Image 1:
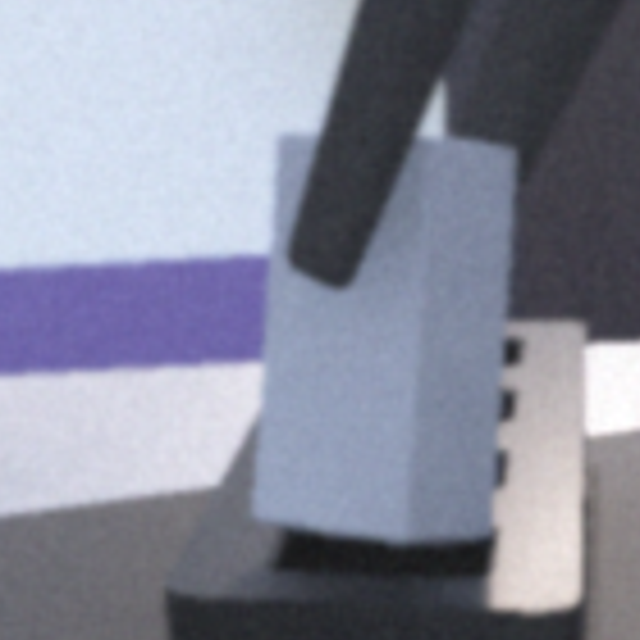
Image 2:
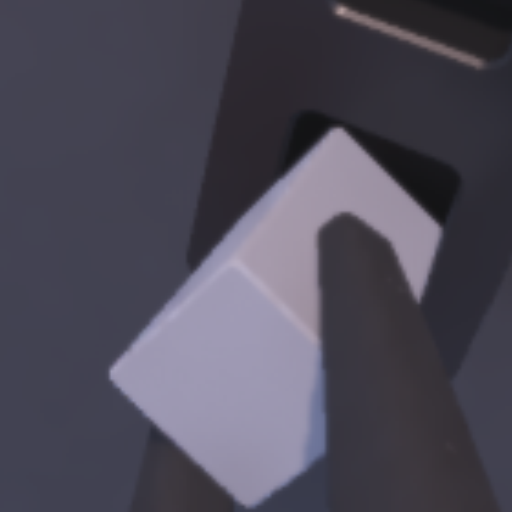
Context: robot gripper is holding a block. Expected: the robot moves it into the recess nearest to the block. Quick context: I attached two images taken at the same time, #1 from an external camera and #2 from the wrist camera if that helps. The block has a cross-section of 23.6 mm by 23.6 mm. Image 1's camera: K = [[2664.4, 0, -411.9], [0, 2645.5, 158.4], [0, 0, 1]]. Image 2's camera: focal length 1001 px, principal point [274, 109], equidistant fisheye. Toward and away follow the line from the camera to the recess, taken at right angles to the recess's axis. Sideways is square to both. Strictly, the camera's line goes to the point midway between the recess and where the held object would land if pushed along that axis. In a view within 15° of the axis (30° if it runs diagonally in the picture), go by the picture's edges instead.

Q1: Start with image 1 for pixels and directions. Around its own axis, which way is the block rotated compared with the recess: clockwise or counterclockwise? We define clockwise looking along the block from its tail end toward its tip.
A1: Clockwise

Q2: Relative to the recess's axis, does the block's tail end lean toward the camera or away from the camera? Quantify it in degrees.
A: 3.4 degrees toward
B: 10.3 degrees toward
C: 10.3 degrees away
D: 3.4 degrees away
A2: C

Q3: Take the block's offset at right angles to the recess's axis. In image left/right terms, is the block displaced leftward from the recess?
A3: Yes

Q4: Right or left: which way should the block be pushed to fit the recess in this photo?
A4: It should be pushed to the right.

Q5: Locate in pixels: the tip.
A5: [371, 530]

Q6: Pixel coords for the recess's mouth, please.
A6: [383, 546]

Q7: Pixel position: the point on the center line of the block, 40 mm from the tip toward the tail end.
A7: [390, 240]

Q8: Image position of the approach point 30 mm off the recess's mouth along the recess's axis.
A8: [377, 332]

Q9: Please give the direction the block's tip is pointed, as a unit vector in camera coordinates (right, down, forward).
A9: [-0.07, 1.00, -0.03]

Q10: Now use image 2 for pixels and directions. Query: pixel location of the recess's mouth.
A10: [355, 213]

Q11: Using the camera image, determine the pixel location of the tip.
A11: [340, 225]

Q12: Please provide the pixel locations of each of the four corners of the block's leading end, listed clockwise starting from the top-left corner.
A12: [244, 219], [338, 128], [440, 230], [341, 315]

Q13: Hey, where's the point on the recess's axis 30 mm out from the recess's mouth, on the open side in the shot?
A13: [286, 316]

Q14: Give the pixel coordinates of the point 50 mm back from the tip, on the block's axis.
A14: [249, 378]

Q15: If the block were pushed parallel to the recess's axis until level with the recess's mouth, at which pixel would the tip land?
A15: [345, 217]

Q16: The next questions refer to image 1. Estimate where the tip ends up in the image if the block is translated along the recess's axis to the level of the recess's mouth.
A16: [372, 548]
